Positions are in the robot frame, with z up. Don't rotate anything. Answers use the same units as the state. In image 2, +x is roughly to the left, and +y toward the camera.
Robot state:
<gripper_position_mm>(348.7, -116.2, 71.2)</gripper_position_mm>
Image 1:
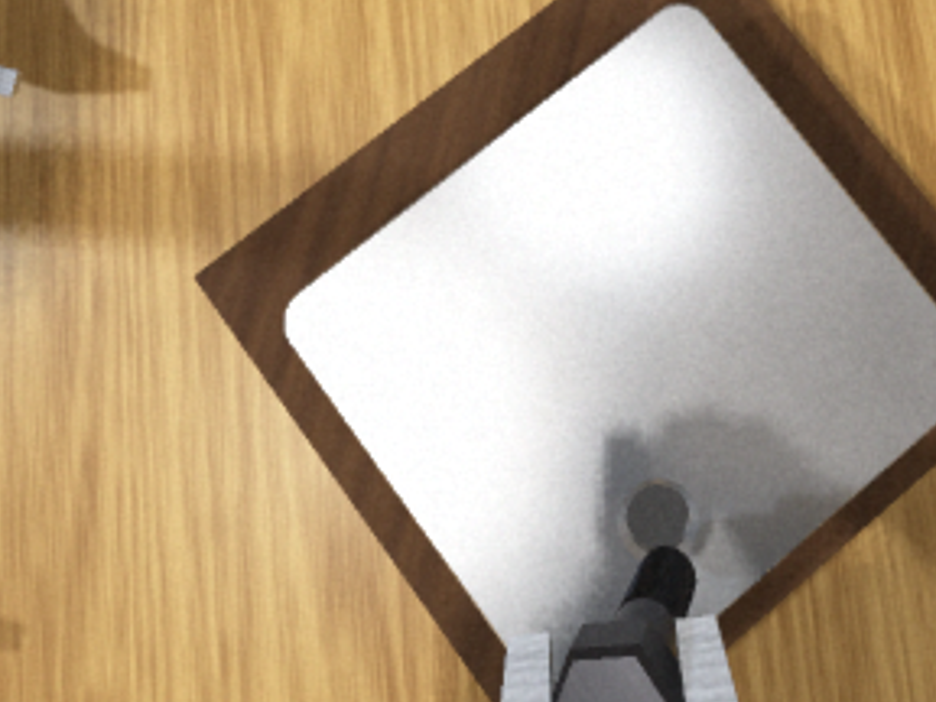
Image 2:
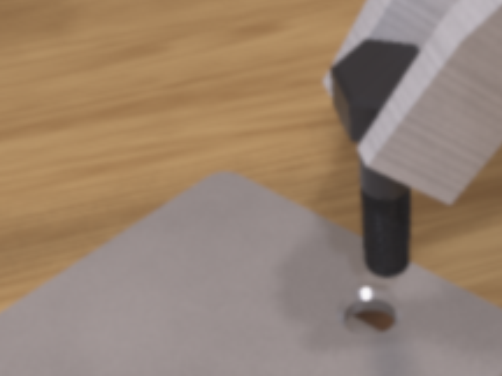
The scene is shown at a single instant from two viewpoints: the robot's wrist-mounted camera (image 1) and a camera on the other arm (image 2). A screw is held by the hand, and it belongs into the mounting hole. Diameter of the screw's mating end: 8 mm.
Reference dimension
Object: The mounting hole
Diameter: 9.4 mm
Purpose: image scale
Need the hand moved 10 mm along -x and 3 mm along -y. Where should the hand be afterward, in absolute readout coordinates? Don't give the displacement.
(338.7, -119.2, 71.2)
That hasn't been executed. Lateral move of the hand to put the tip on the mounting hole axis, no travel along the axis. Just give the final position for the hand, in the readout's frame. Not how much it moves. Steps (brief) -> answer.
Now at (348.7, -116.2, 71.2)
Move by (3.4, 1.3, 0.0)
x: 348.7 + 3.4 = 352.1
y: -116.2 + 1.3 = -114.9
z: 71.2 + 0.0 = 71.2
=> (352.1, -114.9, 71.2)
